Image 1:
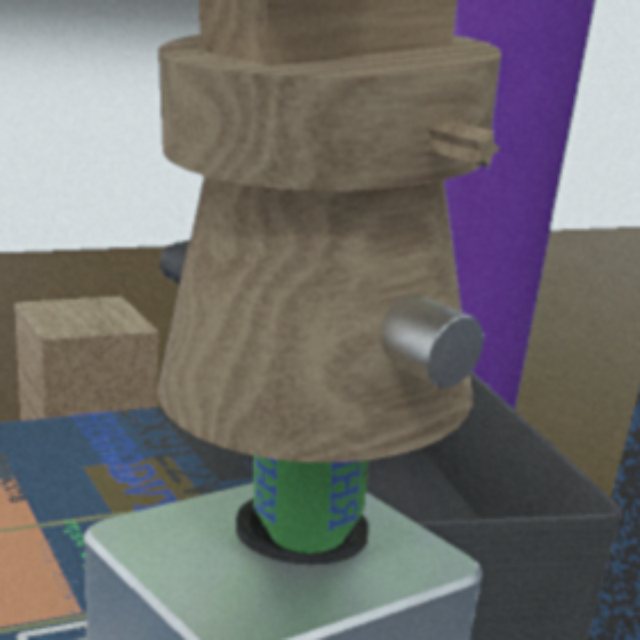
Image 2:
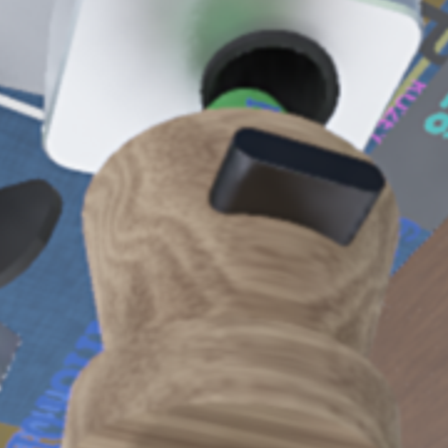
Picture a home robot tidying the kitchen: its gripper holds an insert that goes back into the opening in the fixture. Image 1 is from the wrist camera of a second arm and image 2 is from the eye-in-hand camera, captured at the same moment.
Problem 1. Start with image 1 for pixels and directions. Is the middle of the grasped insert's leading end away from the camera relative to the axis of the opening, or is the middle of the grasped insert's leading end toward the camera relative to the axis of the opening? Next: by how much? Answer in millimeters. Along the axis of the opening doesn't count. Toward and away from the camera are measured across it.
toward, 5.1 mm
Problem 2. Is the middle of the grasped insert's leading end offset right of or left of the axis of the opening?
right
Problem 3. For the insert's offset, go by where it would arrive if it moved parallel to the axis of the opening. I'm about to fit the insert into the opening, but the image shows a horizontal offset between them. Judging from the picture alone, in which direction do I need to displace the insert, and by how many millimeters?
Left, 1.0 mm.
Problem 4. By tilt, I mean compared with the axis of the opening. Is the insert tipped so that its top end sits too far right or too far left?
left
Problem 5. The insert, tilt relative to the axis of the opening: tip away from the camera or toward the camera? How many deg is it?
away, 4°
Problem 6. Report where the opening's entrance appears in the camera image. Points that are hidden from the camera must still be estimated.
(302, 520)
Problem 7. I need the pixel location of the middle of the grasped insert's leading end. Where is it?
(307, 532)
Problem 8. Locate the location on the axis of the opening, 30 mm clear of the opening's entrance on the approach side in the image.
(320, 339)
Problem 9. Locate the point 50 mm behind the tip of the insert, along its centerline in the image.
(321, 204)
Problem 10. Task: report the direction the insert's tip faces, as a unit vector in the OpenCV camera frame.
[0.00, 0.84, 0.55]
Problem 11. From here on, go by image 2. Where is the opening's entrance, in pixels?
(270, 97)
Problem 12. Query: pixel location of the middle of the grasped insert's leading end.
(246, 119)
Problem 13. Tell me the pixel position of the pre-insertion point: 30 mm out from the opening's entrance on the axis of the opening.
(288, 238)
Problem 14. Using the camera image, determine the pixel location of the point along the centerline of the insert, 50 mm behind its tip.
(235, 378)
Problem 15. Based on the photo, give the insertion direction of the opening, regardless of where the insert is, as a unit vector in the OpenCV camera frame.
[-0.08, -0.79, 0.60]
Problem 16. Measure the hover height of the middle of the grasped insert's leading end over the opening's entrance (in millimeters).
0.8 mm
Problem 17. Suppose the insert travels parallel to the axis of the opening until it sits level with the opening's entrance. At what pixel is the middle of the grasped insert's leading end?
(246, 116)
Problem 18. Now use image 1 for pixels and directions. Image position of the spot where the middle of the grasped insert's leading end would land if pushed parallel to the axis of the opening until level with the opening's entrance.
(307, 536)
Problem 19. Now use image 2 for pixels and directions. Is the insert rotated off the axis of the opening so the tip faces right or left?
right
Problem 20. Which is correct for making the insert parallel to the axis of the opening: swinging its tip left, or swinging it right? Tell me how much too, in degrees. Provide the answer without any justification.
left, 5°
